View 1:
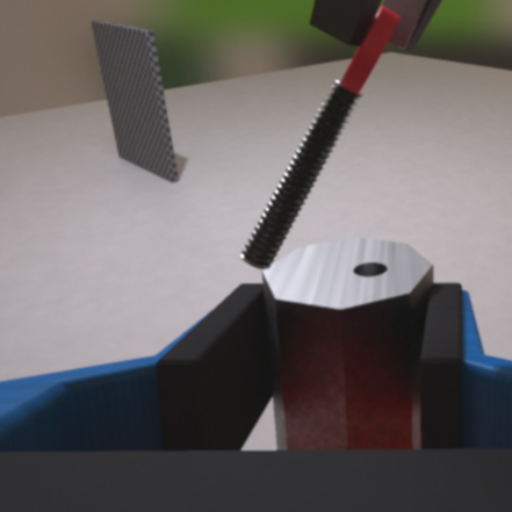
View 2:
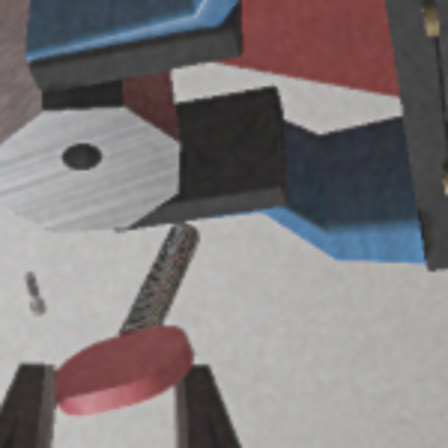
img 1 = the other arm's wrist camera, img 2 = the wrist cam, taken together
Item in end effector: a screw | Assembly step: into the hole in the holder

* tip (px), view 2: (184, 236)
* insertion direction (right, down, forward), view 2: [-0.08, -0.81, 0.59]
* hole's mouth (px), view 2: (82, 157)
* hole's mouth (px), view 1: (370, 269)

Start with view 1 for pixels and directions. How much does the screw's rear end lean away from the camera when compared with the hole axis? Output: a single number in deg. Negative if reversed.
4
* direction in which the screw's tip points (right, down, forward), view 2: [0.24, -0.48, 0.85]

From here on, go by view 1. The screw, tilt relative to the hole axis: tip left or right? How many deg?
left, 30°

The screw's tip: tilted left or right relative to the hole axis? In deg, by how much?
left, 30°
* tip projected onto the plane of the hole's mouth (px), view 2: (180, 204)
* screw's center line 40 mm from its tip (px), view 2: (113, 387)
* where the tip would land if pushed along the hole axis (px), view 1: (258, 297)
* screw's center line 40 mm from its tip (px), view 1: (380, 29)
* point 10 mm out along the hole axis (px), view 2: (85, 211)

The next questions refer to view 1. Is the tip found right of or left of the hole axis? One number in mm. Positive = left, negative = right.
17.9
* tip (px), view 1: (254, 261)
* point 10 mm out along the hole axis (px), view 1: (368, 214)

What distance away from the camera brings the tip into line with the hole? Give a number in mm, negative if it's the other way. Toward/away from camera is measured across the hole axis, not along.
6.1

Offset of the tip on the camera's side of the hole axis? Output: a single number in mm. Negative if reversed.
6.1

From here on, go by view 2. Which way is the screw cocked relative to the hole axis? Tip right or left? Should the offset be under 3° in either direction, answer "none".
right

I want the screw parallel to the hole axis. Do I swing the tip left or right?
left
